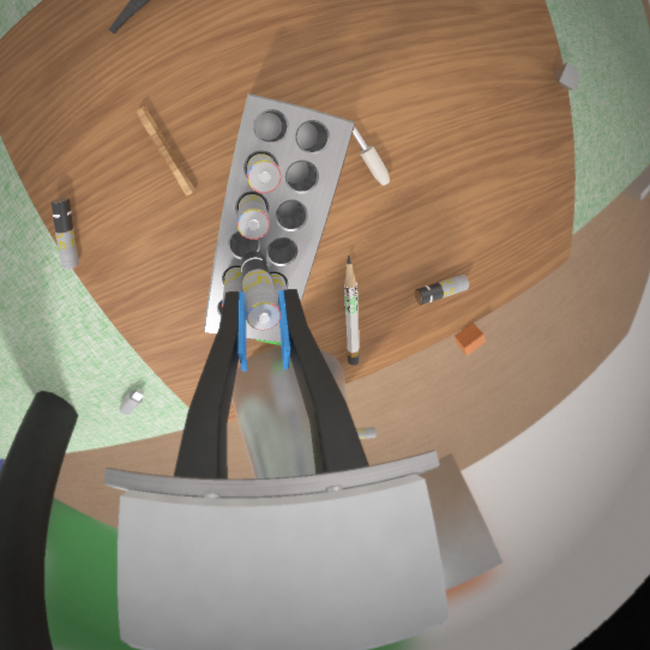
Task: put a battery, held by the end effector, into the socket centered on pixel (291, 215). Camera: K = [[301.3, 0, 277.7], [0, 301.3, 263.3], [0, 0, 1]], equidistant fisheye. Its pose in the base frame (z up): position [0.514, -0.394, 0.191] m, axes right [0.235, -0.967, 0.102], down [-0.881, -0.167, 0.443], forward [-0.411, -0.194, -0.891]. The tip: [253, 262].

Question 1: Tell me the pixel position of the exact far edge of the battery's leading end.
[256, 273]
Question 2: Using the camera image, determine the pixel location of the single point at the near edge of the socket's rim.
[289, 201]
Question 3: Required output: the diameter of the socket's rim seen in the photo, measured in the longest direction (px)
30 px
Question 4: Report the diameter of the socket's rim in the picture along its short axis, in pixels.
28 px
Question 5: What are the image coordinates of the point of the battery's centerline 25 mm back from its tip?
[257, 285]
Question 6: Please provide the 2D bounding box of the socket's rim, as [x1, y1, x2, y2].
[277, 201, 306, 229]
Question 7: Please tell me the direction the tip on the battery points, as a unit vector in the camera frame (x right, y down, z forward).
[-0.16, -0.44, 0.88]
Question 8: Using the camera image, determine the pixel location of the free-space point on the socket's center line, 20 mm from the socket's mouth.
[297, 228]
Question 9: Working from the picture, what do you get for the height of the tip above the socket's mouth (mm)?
4.6 mm
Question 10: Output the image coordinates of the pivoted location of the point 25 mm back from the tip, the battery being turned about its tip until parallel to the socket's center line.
[255, 285]
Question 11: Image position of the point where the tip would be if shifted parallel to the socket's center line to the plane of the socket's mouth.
[253, 259]
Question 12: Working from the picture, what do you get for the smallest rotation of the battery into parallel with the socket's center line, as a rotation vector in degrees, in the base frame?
[-3, -1, 0]
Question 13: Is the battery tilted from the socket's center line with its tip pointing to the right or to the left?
left
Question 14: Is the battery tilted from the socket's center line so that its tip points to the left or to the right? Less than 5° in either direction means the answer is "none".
none
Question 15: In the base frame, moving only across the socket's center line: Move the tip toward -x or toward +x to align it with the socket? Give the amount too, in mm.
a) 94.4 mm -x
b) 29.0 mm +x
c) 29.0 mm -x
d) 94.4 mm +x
b
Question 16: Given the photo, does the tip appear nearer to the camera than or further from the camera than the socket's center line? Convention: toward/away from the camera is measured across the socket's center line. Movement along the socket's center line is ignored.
further
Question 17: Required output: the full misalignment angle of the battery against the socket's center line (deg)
3°
